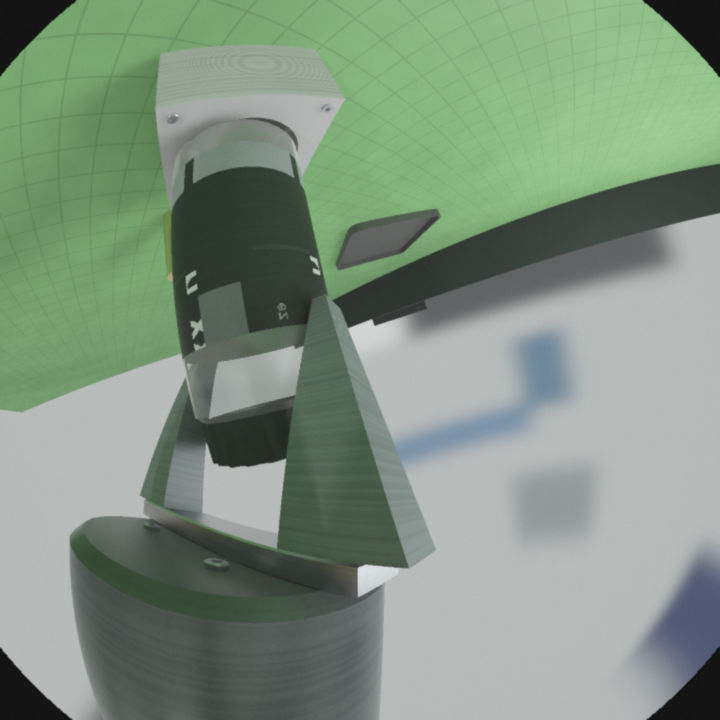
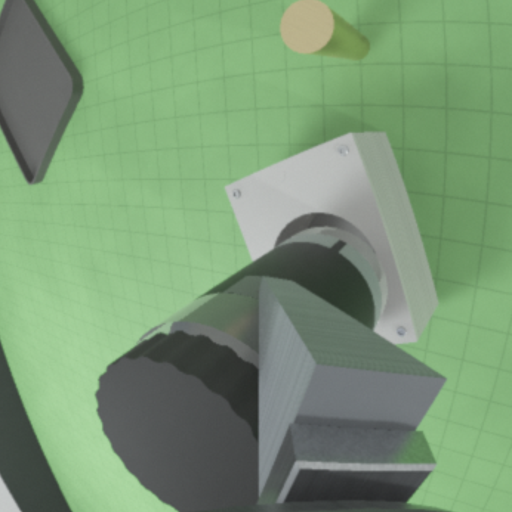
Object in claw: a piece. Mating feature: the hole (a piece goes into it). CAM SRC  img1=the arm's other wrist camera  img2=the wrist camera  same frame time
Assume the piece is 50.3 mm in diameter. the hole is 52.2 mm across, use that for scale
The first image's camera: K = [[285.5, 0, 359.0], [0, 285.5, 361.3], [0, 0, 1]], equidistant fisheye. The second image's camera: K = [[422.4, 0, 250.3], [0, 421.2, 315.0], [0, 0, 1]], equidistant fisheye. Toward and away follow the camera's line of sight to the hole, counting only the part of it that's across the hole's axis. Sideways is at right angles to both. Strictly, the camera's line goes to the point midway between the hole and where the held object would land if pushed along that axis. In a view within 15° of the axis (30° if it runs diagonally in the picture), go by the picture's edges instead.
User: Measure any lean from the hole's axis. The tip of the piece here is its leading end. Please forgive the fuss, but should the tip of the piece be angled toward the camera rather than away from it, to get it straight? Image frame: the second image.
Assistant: Yes
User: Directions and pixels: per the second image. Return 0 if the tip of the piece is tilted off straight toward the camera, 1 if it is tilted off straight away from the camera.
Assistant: 1
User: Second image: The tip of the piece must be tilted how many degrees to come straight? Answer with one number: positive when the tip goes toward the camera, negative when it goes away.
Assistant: +6°
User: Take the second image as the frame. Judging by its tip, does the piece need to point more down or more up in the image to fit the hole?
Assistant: down
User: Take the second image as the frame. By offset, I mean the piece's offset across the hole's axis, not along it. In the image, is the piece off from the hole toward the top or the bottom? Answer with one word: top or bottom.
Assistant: bottom
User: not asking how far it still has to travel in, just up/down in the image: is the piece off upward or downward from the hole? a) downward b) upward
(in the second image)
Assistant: a
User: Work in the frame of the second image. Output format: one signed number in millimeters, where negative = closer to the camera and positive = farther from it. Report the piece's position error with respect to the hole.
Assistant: -1
